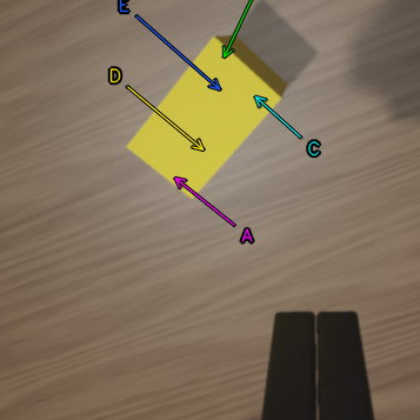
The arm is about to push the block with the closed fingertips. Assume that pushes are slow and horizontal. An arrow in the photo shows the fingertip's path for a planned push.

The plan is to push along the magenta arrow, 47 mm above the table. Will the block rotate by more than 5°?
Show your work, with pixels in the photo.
The push goes from [234, 225] to [175, 178].
In the photo, it goes mostly left.
The center of mass is at [214, 112]. Projected to the push's height, it's at [205, 120].
The push's line passes below the center of mass.
Pushing left, below the center of mass, turns it clockwise.
Answer: Yes
